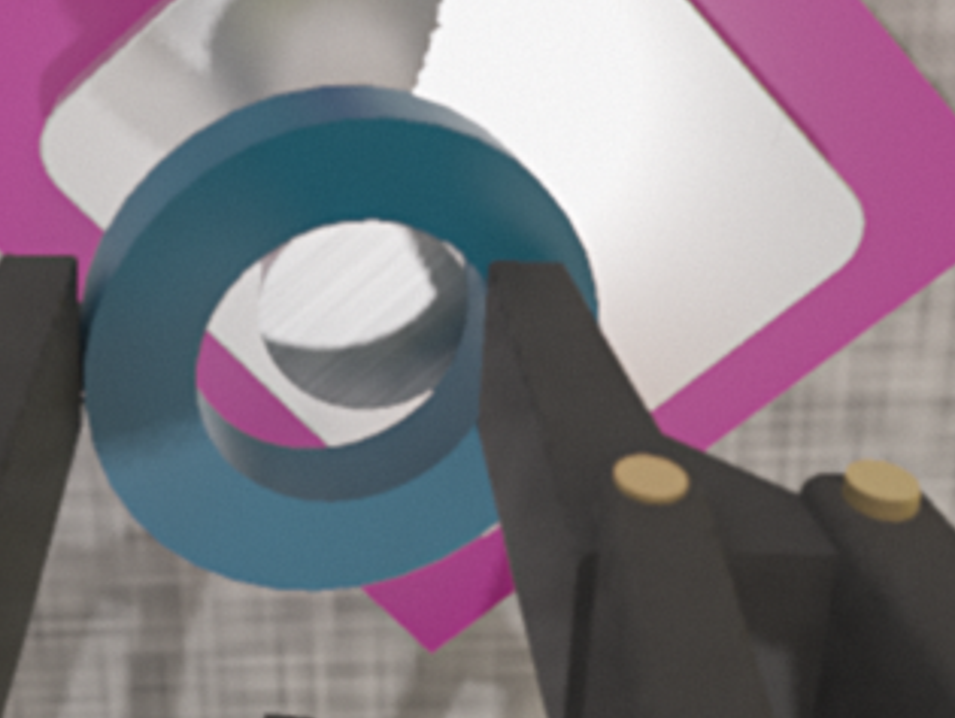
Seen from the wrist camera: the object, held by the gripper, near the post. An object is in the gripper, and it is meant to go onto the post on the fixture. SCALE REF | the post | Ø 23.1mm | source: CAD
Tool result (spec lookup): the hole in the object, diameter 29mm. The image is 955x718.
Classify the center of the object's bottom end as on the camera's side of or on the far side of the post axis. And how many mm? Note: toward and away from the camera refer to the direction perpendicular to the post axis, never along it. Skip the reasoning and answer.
camera's side, 5.1 mm
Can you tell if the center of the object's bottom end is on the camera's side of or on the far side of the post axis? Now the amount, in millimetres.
camera's side, 5.1 mm
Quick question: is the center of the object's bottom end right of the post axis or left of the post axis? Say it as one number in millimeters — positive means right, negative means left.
-3.9
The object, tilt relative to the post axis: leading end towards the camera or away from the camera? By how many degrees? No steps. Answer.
towards, 1.9 degrees
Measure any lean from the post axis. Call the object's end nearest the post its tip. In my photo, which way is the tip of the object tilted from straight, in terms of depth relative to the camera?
Toward the camera
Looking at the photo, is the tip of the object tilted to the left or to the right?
To the left.
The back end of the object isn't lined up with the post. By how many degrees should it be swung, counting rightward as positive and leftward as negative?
-11.9°
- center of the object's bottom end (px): (328, 319)
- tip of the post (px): (366, 315)
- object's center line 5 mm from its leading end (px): (341, 344)
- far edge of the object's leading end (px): (345, 526)
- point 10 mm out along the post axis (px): (371, 362)
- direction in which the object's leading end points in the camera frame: [-0.21, -0.30, 0.93]
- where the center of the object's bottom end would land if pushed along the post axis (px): (326, 274)
